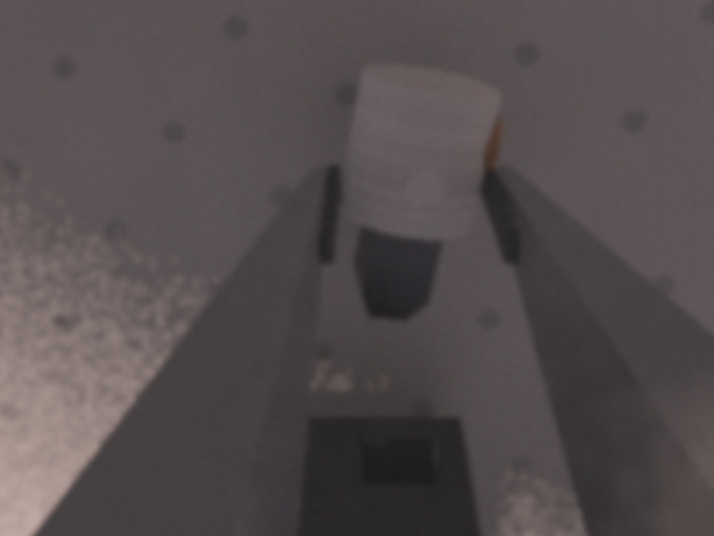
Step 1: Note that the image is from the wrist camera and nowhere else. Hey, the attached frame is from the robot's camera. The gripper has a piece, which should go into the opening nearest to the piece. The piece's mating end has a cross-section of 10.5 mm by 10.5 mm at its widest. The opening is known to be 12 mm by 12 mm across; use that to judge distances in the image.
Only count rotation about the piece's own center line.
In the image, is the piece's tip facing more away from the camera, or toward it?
away

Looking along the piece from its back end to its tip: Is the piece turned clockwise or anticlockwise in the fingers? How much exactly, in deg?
anticlockwise, 8°
